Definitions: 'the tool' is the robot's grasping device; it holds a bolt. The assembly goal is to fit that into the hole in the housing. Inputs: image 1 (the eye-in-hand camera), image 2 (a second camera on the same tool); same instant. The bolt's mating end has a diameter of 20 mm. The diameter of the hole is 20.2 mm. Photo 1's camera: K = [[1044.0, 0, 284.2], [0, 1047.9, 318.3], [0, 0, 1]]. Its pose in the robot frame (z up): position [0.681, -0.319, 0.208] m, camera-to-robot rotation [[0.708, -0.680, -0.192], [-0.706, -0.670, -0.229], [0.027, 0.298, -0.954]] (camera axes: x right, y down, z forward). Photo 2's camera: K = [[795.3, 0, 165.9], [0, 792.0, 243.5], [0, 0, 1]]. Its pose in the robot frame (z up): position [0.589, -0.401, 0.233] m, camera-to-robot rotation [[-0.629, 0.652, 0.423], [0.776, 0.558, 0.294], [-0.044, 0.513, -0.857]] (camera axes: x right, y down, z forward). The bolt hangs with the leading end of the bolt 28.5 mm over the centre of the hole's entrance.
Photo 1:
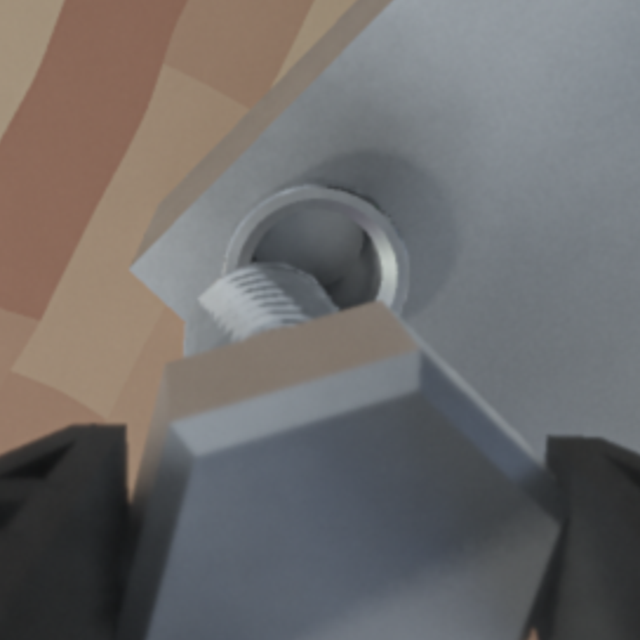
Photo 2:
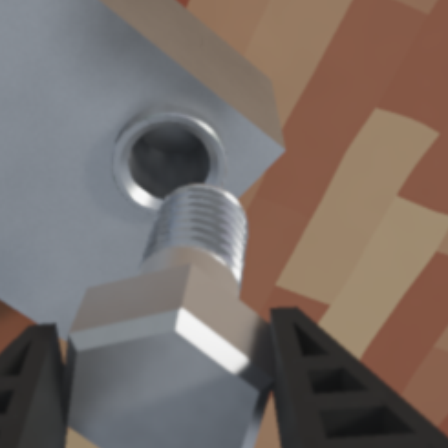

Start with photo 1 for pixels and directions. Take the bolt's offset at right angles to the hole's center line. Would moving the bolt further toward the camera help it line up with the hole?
No
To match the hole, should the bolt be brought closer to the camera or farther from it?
Farther
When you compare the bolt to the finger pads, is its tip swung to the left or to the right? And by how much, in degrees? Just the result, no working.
9° left
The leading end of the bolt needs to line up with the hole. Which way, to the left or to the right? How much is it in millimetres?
8.2 mm right
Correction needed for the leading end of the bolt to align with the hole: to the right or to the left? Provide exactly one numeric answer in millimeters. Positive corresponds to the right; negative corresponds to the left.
8.2
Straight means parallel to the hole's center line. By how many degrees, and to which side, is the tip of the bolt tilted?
6° to the left
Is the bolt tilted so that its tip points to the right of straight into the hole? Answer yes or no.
no
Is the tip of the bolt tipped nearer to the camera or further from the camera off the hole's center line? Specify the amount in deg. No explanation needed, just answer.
1° nearer
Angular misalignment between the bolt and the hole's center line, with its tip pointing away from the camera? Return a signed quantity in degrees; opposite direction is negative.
-1
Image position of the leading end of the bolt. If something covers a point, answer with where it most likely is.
(262, 338)
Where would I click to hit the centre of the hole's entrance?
(316, 278)
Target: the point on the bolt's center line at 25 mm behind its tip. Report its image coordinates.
(291, 416)
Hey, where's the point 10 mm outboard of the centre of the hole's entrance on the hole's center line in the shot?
(320, 297)
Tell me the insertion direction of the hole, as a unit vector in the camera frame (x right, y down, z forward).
[-0.03, -0.30, 0.95]
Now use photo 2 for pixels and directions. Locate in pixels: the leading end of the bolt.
(202, 223)
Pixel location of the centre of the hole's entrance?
(168, 167)
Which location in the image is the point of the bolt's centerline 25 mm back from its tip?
(186, 289)
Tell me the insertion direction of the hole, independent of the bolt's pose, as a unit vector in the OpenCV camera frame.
[0.04, -0.51, 0.86]
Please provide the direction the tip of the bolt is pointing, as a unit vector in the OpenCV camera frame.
[0.15, -0.52, 0.84]
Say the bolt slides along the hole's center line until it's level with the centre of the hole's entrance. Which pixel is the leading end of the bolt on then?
(202, 165)
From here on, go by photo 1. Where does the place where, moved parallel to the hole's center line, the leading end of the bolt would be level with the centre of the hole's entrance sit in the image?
(261, 278)
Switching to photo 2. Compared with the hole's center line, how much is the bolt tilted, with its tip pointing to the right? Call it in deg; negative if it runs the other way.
6
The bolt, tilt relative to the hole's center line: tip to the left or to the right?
right
